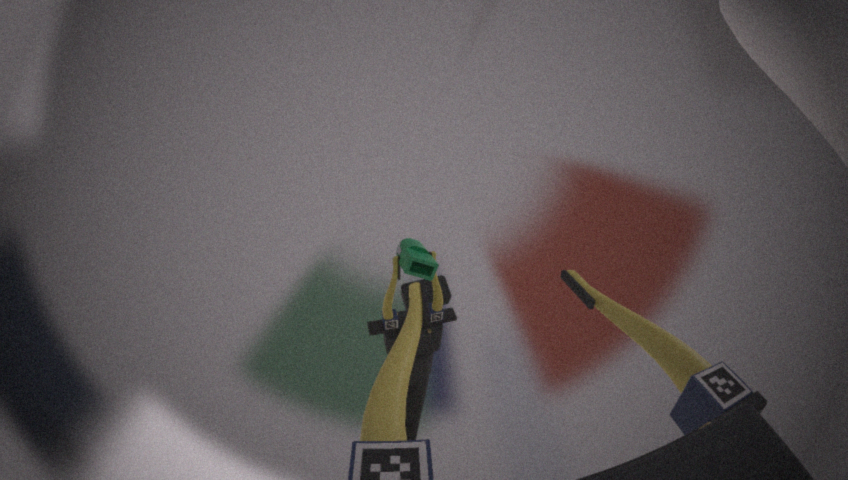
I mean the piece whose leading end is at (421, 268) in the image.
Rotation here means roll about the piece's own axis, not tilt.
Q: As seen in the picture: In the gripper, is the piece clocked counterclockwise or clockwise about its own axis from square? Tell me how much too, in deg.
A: clockwise, 24.7 degrees
